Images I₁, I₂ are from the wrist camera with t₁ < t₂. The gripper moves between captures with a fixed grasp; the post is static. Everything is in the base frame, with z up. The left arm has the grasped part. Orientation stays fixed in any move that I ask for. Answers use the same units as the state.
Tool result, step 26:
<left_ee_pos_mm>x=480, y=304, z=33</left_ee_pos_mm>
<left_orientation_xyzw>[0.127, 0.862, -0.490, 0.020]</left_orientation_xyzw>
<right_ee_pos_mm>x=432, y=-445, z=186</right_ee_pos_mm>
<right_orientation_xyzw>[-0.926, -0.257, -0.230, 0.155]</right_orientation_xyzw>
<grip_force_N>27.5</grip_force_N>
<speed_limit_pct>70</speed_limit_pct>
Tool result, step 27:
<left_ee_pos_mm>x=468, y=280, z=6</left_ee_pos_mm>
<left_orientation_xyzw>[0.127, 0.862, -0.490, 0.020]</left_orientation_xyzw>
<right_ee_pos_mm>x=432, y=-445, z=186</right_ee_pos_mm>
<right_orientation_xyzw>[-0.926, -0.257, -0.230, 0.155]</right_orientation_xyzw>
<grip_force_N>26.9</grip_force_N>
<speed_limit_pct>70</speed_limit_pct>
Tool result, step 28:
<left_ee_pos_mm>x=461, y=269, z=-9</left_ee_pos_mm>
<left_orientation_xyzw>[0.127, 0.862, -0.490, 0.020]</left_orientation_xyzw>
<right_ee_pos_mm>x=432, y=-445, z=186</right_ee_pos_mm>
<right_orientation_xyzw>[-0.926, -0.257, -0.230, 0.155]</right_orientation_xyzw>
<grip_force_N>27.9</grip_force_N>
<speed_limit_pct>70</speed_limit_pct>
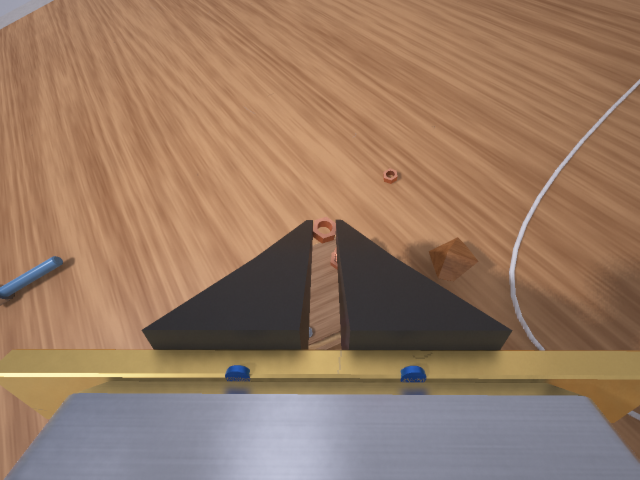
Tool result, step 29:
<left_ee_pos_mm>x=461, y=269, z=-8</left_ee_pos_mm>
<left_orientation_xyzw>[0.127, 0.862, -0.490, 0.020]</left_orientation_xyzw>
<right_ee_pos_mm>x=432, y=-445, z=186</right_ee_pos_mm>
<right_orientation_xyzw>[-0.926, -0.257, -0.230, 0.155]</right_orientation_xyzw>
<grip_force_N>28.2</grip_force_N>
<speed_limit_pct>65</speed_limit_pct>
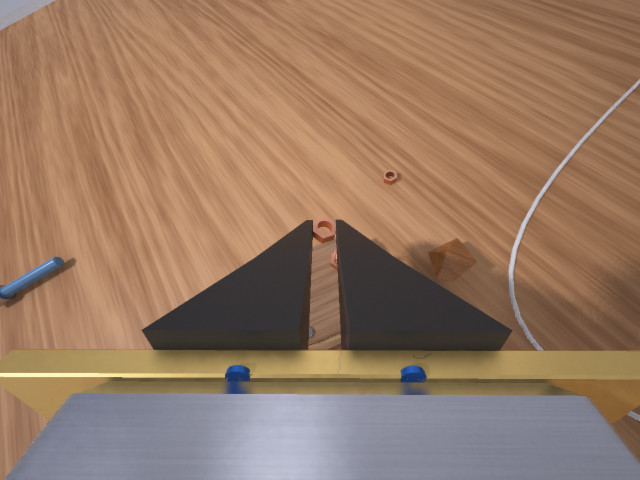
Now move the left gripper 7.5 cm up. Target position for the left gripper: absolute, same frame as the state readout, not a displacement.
x=461, y=269, z=67
